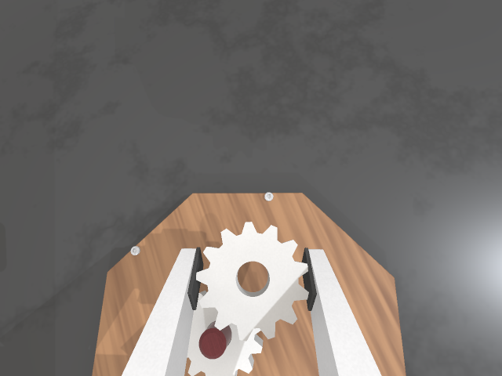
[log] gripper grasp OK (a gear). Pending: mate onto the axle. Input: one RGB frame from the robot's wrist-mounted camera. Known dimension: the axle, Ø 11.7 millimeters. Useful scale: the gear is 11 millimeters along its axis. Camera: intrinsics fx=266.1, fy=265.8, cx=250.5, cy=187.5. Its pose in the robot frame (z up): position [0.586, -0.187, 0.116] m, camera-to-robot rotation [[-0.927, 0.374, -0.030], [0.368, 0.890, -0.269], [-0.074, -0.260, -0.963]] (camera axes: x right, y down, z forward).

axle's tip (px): (211, 344)
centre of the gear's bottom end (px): (252, 275)
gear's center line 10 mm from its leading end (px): (252, 278)
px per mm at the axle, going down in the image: 2.7
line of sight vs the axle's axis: 19°
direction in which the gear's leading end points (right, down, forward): [0.00, 0.23, 0.97]
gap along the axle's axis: 8.2 mm
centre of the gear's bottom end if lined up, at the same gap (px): (207, 351)
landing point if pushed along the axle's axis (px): (254, 274)
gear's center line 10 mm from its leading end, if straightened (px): (250, 277)

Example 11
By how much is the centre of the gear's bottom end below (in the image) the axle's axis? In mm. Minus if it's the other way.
-27.4

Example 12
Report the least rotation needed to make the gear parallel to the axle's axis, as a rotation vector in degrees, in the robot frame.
[3, 3, 0]

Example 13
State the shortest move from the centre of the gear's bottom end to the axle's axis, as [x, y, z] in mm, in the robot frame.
[26.3, 19.0, 0.0]

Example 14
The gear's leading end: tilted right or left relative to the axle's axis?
left

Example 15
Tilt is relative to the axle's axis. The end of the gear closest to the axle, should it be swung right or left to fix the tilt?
It should be swung right.

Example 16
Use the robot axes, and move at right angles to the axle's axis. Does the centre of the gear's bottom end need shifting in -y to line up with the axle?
no

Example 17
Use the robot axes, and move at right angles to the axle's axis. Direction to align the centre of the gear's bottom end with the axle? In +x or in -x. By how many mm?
26.3 mm +x
